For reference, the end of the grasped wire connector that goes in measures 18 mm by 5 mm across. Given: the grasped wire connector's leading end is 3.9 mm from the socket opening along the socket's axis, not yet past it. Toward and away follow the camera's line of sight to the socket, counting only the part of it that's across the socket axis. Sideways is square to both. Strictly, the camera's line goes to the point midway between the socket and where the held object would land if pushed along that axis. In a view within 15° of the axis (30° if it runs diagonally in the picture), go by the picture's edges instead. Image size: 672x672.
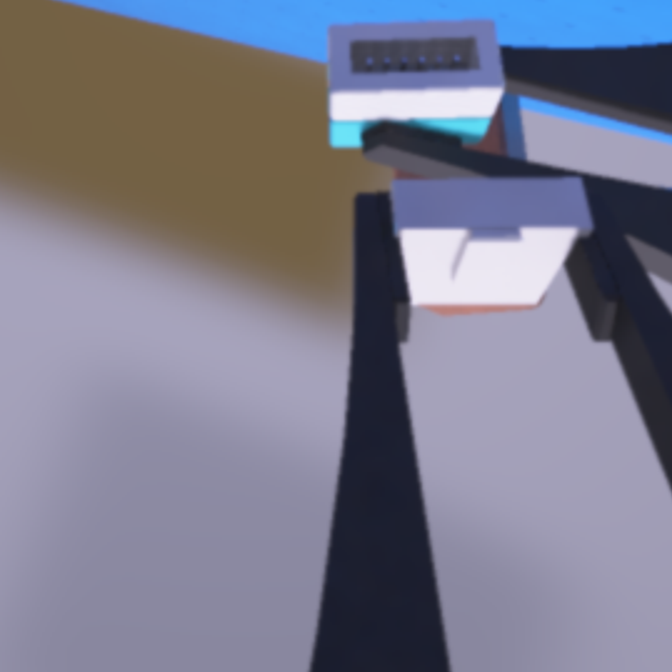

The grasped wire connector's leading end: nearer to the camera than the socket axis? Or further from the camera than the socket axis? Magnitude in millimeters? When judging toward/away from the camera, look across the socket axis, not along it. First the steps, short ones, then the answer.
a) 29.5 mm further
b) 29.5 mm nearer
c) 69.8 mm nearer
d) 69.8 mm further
Leading end at x=457, y=284, socket at x=414, y=55
Gap along the axis ≈ 3.9 mm
Pushed straight in, it lands at x=453, y=290
Its miss has a component of 207.8 px nearer to the camera
Scale that way ≈ 7.05 px/mm
Offset = 207.8 / 7.05 = 29.5 mm
=> b
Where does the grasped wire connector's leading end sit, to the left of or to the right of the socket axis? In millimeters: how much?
right, 14.2 mm
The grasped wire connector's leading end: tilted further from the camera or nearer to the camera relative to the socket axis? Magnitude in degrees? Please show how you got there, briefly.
If it were straight, the grasped wire connector would be seen about 13° from end-on
It's seen about 23° from end-on
Its back end leans 23 - 13 = 10° further from the camera, so its leading end points nearer to the camera
=> nearer, 10°
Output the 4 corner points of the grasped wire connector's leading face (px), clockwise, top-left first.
x=381, y=264, x=528, y=263, x=535, y=304, x=385, y=305
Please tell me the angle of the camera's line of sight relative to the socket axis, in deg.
25°
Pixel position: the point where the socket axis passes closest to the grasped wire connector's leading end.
x=416, y=43
